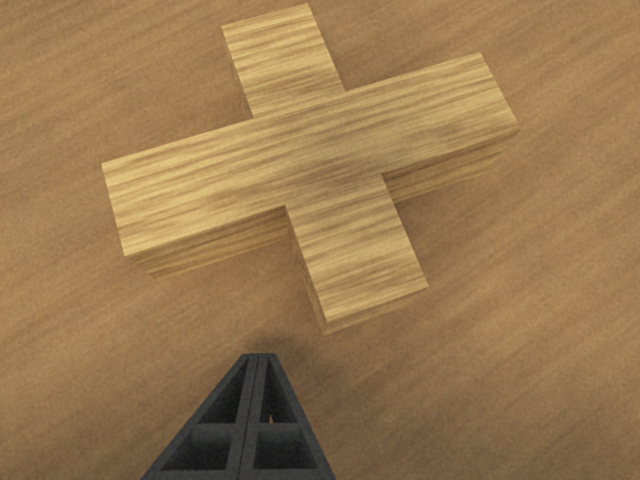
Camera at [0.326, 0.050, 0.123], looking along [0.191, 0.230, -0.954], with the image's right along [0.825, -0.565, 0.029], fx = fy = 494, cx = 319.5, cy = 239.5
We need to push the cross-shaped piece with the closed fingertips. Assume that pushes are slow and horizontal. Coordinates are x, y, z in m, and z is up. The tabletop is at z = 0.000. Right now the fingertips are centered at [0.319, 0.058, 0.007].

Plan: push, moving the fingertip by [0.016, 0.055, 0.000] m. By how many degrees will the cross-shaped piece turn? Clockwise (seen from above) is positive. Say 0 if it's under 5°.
30

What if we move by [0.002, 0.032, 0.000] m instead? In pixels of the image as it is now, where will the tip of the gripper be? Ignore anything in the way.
[195, 263]

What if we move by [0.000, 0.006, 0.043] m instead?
[212, 339]
